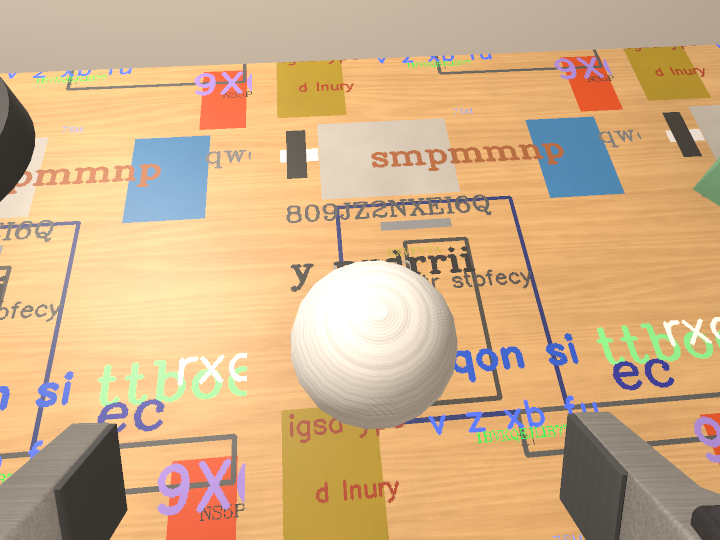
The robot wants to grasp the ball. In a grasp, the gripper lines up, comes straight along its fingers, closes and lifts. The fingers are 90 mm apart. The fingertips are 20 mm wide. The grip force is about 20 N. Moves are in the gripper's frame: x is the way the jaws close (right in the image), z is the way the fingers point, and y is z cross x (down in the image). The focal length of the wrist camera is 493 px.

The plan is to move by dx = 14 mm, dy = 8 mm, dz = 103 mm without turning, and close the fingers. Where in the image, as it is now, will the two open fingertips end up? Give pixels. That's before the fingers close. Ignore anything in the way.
(269, 330) and (487, 326)

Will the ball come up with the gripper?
Yes.

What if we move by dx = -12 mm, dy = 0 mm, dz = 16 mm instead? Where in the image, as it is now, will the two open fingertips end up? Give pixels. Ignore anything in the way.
(97, 427) and (482, 418)

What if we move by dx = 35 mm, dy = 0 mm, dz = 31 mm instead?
(307, 392) and (639, 385)

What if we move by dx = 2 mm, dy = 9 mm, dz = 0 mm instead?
(138, 504) and (569, 492)

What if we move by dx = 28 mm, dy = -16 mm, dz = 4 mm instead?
(259, 384) and (691, 375)

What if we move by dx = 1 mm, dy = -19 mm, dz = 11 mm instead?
(140, 357) and (552, 350)

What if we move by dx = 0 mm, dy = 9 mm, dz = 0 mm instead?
(127, 506) and (558, 495)
